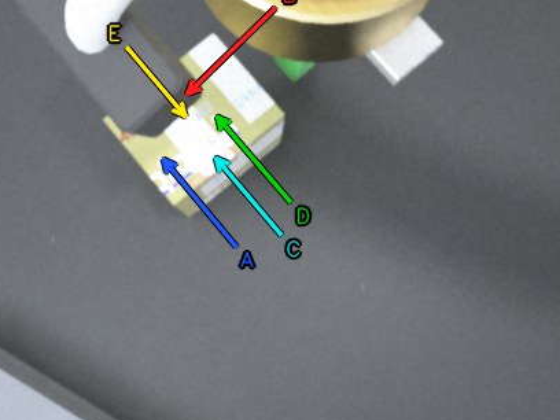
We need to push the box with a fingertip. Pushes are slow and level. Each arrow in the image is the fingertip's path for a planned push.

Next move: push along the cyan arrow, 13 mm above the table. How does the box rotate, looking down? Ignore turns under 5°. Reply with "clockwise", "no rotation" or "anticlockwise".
no rotation
